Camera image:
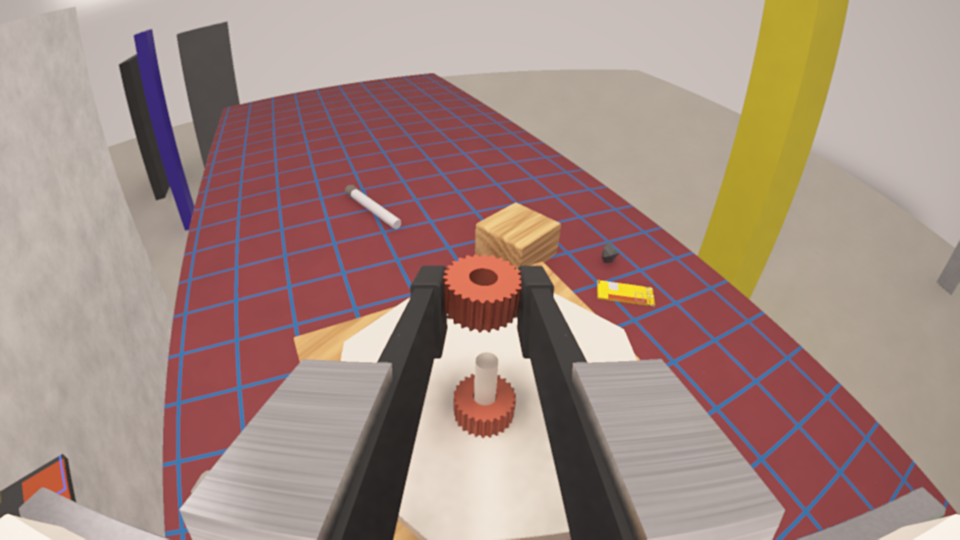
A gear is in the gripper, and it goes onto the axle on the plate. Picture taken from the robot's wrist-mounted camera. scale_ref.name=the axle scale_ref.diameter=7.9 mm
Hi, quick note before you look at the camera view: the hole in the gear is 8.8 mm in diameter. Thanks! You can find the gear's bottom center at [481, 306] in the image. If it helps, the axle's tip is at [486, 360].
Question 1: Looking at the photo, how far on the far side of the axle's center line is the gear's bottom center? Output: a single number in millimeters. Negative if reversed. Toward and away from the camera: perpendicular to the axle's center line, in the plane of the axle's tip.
3.6

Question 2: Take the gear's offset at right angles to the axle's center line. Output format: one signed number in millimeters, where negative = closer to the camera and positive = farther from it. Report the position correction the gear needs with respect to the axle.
-3.6

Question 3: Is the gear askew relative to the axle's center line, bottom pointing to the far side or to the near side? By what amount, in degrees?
near side, 1°

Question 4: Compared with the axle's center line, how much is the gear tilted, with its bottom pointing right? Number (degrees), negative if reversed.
-2
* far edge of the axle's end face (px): [487, 352]
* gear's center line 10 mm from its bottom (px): [483, 281]
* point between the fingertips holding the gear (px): [482, 299]
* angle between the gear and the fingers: 67°
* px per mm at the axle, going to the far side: 2.2
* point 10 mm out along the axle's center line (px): [488, 340]
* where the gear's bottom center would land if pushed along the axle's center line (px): [479, 352]
